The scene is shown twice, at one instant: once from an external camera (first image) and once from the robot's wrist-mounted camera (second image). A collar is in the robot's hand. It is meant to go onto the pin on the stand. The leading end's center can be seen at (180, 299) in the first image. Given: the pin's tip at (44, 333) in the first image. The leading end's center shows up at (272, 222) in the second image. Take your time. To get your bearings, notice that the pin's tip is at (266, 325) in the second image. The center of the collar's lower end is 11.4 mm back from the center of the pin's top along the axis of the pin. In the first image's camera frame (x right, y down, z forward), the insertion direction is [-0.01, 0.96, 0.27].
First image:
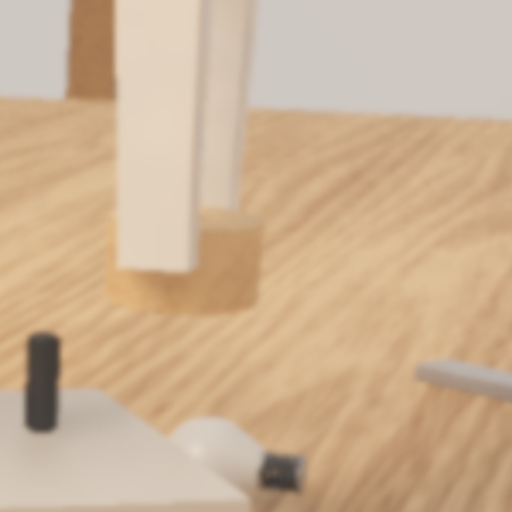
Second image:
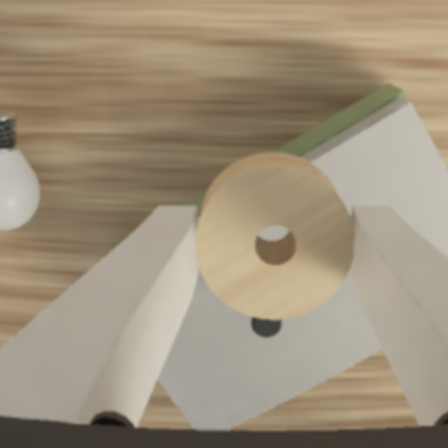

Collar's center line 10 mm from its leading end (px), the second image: (273, 233)
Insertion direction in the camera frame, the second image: [0.00, -0.14, 0.99]
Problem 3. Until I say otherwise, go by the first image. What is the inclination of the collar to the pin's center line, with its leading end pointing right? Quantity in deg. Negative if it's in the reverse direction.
0
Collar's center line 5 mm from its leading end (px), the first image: (182, 279)
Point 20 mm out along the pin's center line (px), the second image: (266, 357)
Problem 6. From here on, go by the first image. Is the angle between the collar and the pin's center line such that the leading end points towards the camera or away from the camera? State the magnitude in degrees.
2° away
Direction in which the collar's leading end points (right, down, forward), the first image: [-0.01, 0.95, 0.30]
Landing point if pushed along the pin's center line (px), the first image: (178, 346)
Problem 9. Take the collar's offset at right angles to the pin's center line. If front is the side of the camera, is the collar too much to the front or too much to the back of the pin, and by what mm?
Too much to the front, 9 mm.
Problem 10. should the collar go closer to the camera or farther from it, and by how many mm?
farther from the camera, 9 mm
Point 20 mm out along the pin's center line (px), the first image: (48, 253)
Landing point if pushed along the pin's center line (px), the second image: (271, 210)
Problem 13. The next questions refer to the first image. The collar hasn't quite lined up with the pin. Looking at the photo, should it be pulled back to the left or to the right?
It should be pulled back to the left.
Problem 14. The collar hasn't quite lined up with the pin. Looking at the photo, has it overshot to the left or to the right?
It has overshot to the right.
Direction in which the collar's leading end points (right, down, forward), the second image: [-0.03, -0.12, 0.99]
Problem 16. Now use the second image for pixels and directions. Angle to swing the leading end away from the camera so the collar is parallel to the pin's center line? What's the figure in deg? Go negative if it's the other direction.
-1
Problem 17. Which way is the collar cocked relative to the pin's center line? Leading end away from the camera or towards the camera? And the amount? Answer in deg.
1° away
